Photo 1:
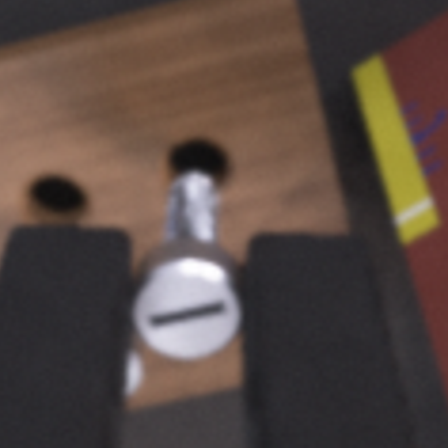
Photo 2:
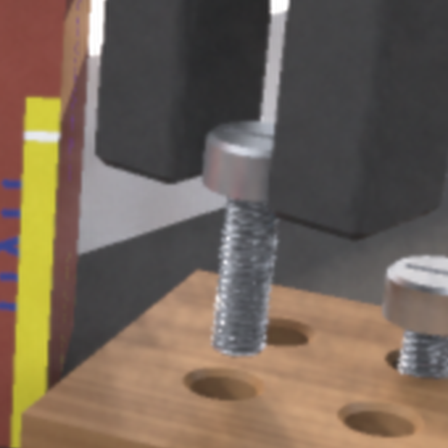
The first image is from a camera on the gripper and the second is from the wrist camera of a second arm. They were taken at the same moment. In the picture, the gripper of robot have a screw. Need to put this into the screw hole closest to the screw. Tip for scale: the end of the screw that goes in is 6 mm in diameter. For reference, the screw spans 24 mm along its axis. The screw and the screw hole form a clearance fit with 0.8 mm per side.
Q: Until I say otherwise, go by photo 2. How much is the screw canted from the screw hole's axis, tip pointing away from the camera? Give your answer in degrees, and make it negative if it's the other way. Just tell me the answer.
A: 0

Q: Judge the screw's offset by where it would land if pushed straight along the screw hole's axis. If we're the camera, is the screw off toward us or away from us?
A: away from us

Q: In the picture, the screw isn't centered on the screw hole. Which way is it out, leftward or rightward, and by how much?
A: Rightward, 1.1 mm

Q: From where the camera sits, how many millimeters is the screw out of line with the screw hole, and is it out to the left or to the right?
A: 1.1 mm, to the right

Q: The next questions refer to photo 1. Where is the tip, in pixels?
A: (193, 197)

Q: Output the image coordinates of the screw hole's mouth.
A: (197, 171)

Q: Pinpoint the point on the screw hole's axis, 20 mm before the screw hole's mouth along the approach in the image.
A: (195, 258)

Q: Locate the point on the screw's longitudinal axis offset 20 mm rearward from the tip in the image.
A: (188, 290)

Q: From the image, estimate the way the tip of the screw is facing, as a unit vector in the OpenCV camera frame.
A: [0.00, -0.54, 0.84]

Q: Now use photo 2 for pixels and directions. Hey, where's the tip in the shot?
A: (237, 347)

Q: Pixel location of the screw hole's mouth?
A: (223, 383)

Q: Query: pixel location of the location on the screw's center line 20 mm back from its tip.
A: (256, 175)

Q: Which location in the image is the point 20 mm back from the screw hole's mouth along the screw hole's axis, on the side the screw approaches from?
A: (240, 213)

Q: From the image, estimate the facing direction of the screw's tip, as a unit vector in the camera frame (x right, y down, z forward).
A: [-0.02, 0.90, 0.45]

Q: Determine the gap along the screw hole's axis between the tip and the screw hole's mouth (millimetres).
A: 4.1 mm

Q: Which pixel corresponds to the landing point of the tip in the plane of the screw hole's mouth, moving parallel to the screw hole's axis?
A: (233, 381)

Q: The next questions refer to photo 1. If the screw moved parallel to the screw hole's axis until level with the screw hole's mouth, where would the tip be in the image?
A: (194, 181)

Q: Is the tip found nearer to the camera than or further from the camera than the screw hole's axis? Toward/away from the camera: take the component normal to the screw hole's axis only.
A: Further
